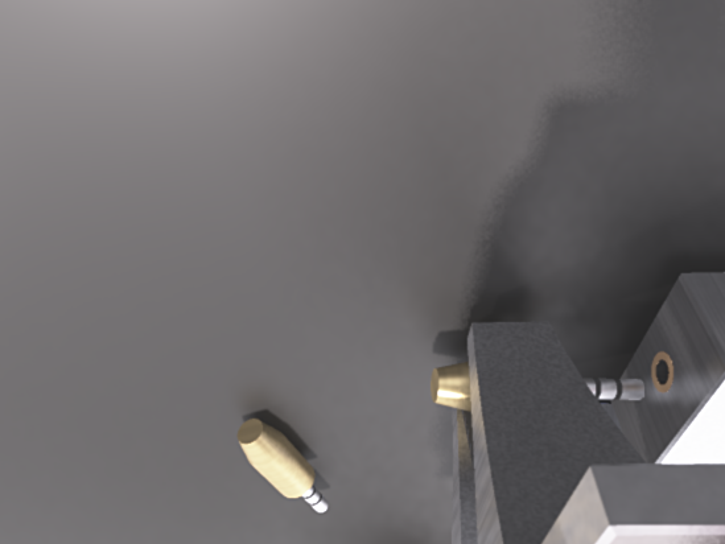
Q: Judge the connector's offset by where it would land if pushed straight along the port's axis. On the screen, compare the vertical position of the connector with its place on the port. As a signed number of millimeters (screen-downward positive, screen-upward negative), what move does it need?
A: -2.8 mm
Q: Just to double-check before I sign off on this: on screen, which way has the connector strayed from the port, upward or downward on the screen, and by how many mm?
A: Downward, 2.8 mm
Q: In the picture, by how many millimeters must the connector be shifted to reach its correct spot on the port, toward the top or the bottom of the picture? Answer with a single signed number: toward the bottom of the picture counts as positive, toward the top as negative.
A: -2.8 mm
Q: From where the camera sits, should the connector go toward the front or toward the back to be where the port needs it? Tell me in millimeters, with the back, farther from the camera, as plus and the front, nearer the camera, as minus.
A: -6.2 mm
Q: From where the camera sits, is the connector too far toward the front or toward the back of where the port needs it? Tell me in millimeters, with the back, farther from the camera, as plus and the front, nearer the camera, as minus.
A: +6.2 mm
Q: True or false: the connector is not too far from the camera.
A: False
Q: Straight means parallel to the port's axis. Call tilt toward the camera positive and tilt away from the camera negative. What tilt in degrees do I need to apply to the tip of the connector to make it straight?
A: +3°
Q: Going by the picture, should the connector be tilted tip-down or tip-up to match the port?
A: tip-up
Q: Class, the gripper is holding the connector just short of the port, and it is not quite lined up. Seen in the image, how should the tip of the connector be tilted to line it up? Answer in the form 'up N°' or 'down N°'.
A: up 2°
